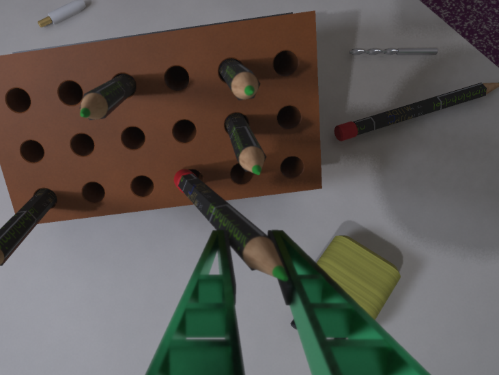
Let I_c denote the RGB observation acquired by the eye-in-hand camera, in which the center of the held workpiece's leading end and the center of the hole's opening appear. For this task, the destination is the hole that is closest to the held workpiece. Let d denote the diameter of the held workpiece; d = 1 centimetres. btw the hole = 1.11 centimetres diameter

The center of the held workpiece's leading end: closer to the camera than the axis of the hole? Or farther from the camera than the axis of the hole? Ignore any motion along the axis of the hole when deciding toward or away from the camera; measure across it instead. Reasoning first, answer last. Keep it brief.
Leading end at (183, 178), hole at (191, 180)
Gap along the axis ≈ 3.9 mm
Pushed straight in, it lands at (184, 176)
Its miss has a component of 3.6 px closer to the camera
Scale that way ≈ 1.94 px/mm
Offset = 3.6 / 1.94 = 1.9 mm
Final answer: closer

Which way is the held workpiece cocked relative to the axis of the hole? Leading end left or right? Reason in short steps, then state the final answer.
Leading end at (183, 178)
50 mm back along its center line: (211, 205)
If it were straight, that would be at (179, 224)
The difference has a component of 30.4 px right
At about 2.77 px/mm, that's 30.4 / 2.77 = 11.0 mm
Its rear end leans asin(11.0 / 50) = 13° that way, so its leading end points left
Final answer: left

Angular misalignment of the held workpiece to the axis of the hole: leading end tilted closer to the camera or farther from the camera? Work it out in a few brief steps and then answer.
Leading end at (183, 178)
50 mm back along its center line: (211, 205)
If it were straight, that would be at (179, 224)
The difference has a component of 18.7 px closer to the camera
At about 2.53 px/mm, that's 18.7 / 2.53 = 7.4 mm
Its rear end leans asin(7.4 / 50) = 9° that way, so its leading end points farther from the camera
Final answer: farther
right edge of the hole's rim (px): (203, 180)
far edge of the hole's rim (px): (191, 190)
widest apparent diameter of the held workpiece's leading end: 17 px
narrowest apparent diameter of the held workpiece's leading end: 16 px
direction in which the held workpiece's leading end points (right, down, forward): [-0.23, -0.19, 0.96]
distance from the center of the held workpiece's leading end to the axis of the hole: 4.3 mm
